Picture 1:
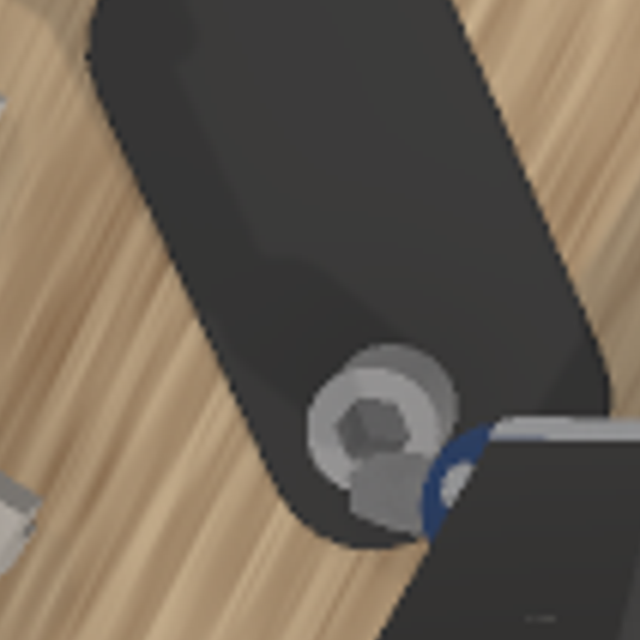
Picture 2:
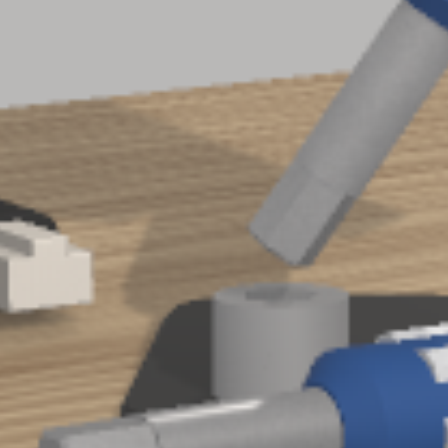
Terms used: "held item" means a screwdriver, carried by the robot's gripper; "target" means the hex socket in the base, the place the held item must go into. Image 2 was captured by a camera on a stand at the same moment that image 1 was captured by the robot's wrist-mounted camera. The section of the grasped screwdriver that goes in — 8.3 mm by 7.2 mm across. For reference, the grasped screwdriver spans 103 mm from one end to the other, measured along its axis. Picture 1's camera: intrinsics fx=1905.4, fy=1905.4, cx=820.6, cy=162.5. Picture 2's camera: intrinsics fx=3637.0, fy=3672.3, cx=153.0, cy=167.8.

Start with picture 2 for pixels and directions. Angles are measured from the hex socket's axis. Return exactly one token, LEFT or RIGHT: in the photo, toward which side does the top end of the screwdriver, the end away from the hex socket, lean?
RIGHT
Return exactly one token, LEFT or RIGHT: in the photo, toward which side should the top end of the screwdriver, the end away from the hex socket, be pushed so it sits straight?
LEFT
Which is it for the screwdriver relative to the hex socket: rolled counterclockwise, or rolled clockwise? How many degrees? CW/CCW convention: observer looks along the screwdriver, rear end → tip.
clockwise, 21°
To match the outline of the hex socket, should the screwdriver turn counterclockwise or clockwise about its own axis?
counterclockwise
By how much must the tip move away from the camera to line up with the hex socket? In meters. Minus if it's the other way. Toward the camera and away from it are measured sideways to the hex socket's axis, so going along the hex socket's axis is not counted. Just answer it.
0.0052
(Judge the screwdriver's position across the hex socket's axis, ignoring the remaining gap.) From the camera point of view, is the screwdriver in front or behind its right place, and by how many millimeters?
In front, 5.2 mm
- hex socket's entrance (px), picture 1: (373, 432)
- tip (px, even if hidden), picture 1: (379, 488)
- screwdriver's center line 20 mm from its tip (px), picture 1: (444, 496)
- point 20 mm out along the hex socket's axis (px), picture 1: (330, 486)
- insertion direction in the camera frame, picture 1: [-0.01, -0.14, 0.99]
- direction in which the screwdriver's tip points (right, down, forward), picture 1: [-0.53, 0.10, 0.84]
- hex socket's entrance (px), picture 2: (280, 295)
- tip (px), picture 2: (276, 250)
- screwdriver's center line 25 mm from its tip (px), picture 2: (404, 62)
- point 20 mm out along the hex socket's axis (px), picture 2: (278, 115)
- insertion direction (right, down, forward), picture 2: [0.02, 0.99, 0.15]
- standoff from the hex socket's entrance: 0.0059 m
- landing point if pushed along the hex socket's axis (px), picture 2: (276, 303)
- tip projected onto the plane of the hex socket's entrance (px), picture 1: (390, 472)
